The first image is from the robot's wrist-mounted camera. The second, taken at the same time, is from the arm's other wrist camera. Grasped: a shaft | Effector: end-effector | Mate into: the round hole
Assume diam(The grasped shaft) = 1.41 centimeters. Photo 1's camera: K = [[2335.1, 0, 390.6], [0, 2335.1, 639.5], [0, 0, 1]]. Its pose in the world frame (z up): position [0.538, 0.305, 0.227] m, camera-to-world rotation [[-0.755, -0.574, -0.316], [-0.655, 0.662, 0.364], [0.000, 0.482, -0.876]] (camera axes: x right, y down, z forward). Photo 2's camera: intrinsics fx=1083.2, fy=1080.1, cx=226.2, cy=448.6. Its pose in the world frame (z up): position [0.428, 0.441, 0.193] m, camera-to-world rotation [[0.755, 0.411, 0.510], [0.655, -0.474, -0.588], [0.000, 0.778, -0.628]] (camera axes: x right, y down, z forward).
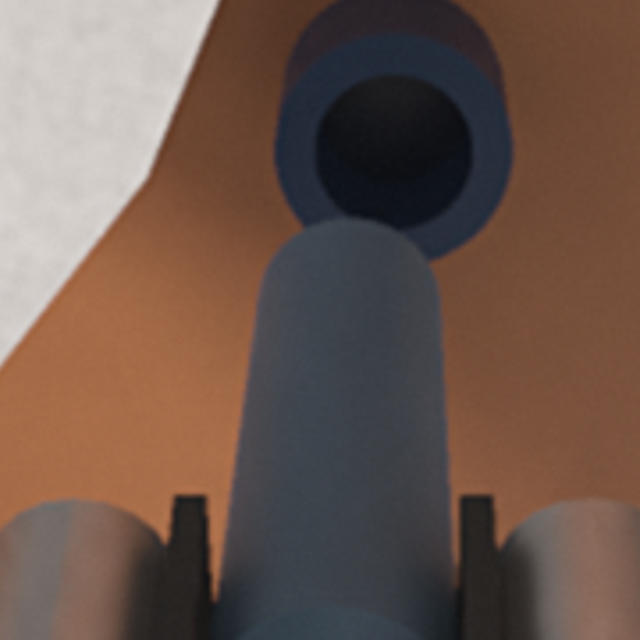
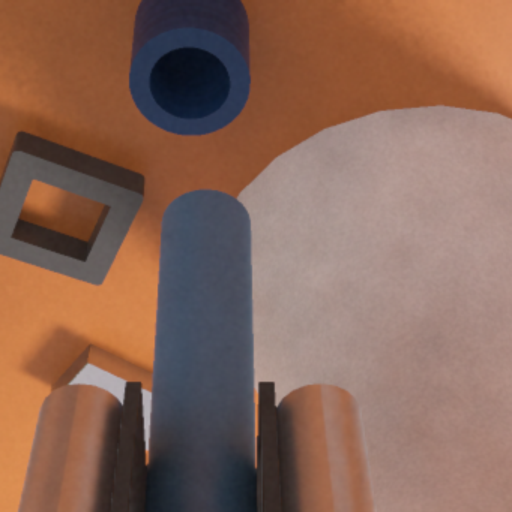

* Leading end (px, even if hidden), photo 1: (349, 298)
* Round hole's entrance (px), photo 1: (393, 153)
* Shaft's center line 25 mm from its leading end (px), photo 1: (343, 428)
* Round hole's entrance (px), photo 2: (189, 84)
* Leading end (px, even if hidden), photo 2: (206, 218)
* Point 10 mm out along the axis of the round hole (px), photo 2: (188, 116)
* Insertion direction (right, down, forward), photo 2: [0.00, -0.78, 0.63]
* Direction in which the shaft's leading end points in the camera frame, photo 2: [0.00, -0.78, 0.63]
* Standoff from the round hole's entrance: 37.6 mm
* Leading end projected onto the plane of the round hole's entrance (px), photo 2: (208, 84)
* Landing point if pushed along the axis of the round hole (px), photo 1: (355, 153)
